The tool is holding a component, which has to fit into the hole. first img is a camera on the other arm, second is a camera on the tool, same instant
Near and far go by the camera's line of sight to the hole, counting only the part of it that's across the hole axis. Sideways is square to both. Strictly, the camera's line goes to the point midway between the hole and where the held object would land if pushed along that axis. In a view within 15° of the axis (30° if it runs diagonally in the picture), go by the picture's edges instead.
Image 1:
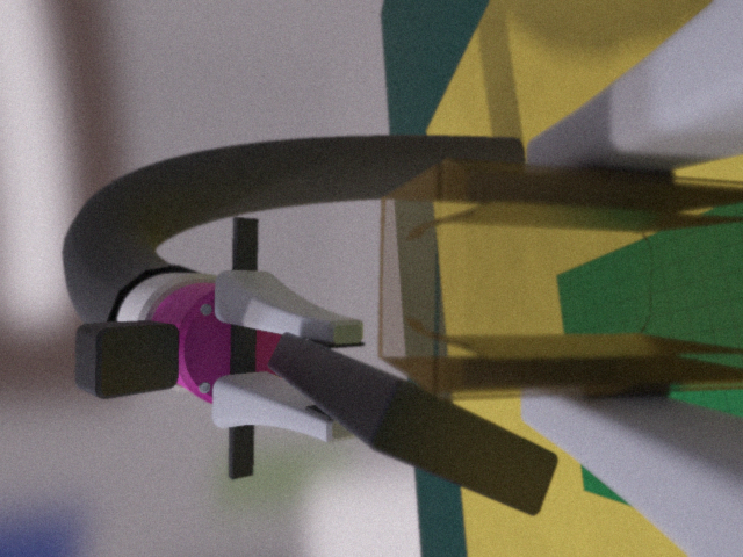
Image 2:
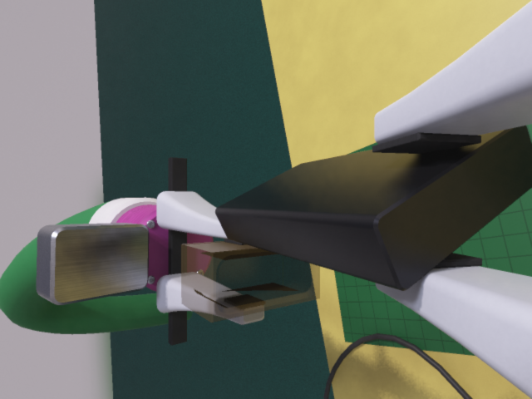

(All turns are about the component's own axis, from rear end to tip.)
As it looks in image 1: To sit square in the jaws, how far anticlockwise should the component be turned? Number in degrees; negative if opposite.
+26

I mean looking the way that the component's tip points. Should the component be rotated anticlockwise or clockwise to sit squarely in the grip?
Clockwise

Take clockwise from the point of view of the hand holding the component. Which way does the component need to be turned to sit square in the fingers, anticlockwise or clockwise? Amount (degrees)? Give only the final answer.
Clockwise, 26 degrees

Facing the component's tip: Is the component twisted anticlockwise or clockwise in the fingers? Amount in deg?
Clockwise, 26 degrees
